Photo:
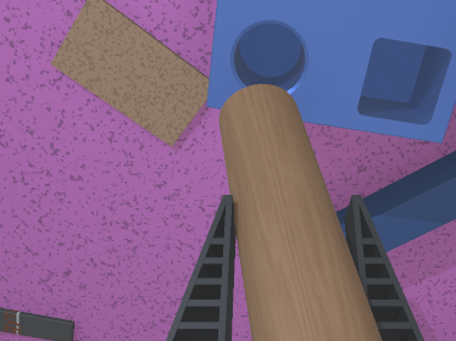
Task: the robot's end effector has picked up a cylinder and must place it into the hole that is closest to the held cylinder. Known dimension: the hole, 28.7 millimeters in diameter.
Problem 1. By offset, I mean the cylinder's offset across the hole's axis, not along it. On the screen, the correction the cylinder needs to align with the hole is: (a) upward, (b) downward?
(a) upward
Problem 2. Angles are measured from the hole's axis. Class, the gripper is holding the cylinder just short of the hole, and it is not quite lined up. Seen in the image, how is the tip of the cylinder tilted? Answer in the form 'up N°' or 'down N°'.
up 18°
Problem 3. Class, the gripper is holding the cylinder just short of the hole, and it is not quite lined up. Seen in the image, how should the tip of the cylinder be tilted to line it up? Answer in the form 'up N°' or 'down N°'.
down 18°
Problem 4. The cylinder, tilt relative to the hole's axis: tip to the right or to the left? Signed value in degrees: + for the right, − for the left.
-10
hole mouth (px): (269, 61)
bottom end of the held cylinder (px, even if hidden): (258, 115)
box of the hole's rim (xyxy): [233, 23, 305, 96]
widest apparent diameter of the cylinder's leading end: 68 px
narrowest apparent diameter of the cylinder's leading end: 55 px
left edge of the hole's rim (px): (233, 61)
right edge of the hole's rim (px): (305, 61)
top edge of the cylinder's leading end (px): (259, 86)
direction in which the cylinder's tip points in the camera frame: [-0.17, -0.69, 0.70]
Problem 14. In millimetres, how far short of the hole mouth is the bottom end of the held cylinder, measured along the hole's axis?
Can't tell exactly when looking along the axis: roughly 13 to 34 mm. A side view would help.
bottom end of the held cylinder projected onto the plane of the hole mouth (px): (260, 93)
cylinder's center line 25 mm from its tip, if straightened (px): (255, 140)
